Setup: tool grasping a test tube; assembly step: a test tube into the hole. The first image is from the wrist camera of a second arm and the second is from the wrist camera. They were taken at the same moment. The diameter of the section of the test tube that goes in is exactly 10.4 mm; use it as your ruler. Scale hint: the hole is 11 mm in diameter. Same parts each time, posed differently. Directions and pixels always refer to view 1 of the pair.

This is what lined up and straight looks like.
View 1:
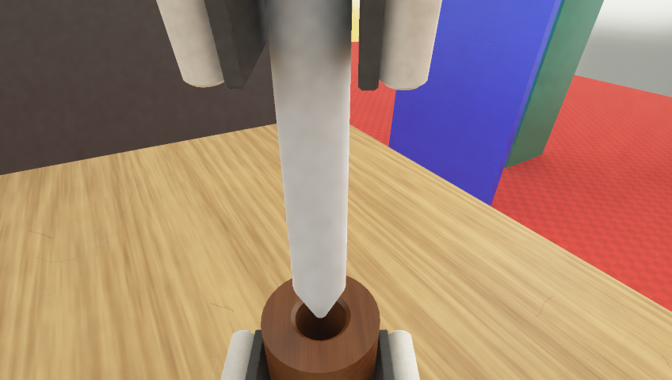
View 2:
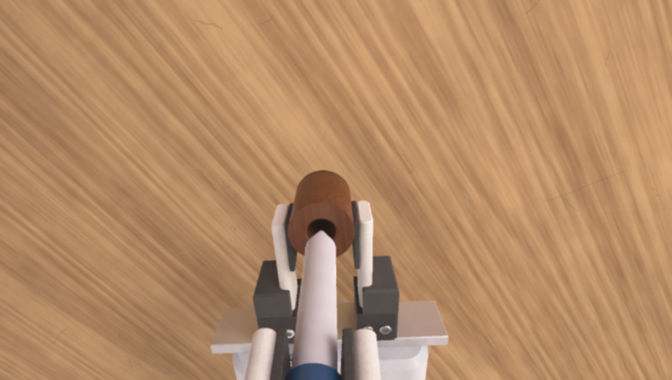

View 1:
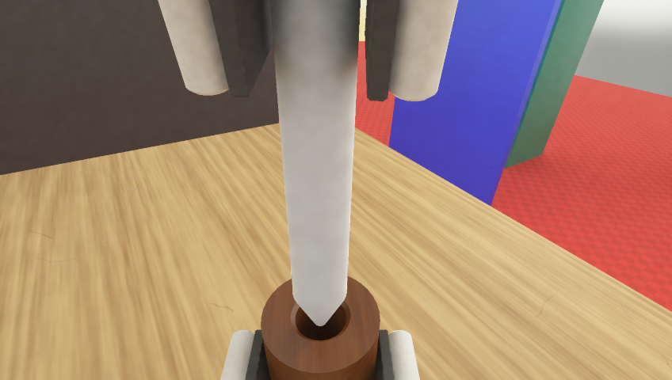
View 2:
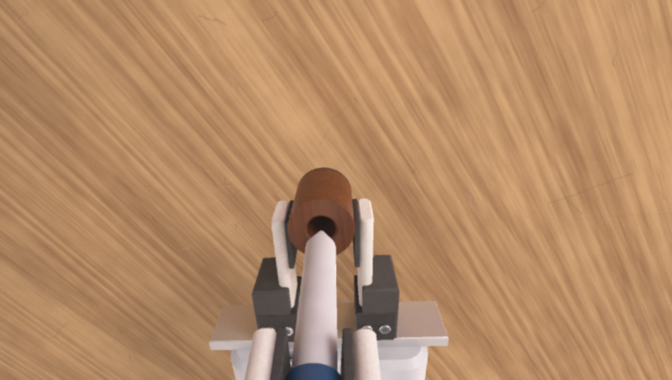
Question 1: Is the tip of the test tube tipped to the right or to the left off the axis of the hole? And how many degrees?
Left, 1°
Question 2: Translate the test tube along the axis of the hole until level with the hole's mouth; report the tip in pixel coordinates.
(320, 321)
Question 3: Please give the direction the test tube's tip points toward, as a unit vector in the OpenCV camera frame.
[-0.01, 0.84, 0.55]
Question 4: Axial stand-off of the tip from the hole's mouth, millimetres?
0.2 mm
